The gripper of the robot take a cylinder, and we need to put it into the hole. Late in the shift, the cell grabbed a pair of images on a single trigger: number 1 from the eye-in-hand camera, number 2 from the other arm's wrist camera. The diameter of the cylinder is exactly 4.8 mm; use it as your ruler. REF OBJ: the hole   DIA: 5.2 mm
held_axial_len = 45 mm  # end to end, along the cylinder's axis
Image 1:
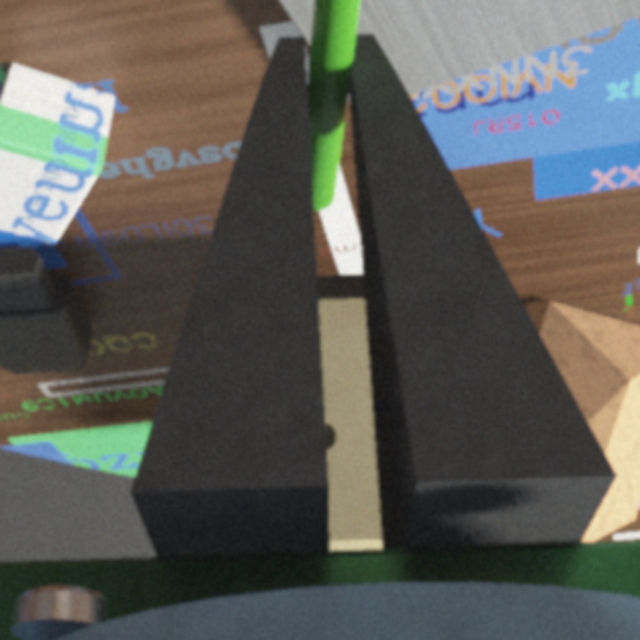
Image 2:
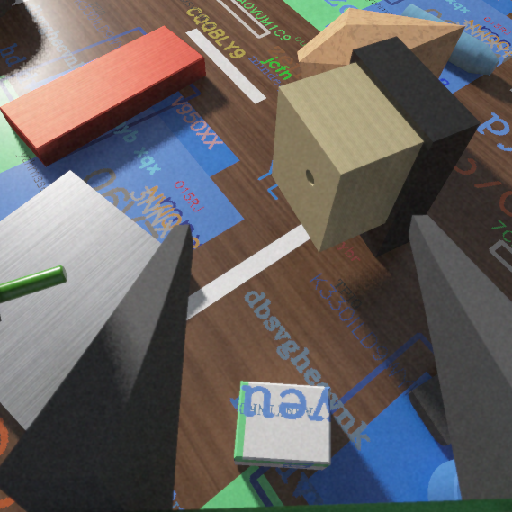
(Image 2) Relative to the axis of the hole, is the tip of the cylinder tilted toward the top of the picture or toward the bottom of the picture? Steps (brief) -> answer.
Tip at (65, 273)
10 mm back along its center line: (24, 286)
If it were straight, that would be at (24, 288)
The difference has a component of 2.7 px toward the top of the picture
At about 3.94 px/mm, that's 2.7 / 3.94 = 0.7 mm
Its rear end leans asin(0.7 / 10) = 4° that way, so its tip points toward the bottom of the picture
=> down
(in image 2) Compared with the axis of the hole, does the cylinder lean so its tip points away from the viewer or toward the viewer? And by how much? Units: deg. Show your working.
If it were straight, the cylinder would be seen about 98° from end-on
It's seen about 101° from end-on
Its rear end leans 101 - 98 = 3° away from the viewer, so its tip points toward the viewer
=> toward, 3°
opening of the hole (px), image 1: (322, 436)
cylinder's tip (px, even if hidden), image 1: (316, 197)
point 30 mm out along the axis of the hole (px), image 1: (320, 358)
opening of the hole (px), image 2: (309, 177)
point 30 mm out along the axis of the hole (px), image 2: (219, 212)
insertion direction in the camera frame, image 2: [0.89, -0.35, 0.30]
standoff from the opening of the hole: 73.4 mm
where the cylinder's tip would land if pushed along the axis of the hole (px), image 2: (310, 177)
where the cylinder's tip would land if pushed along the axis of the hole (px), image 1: (322, 436)
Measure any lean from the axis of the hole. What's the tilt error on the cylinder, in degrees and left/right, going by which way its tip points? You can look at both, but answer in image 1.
5° left
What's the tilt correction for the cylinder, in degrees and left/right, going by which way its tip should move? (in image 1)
5° right
